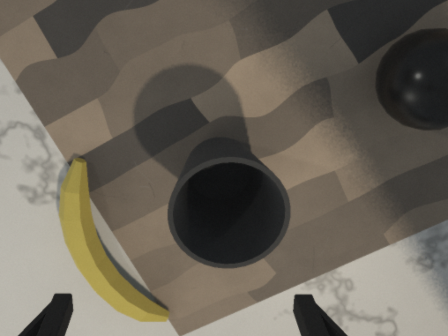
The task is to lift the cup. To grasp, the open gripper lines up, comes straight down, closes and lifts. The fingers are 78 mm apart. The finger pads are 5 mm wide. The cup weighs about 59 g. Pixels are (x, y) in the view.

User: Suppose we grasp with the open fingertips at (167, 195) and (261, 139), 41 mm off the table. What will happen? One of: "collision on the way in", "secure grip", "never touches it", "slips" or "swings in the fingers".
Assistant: secure grip
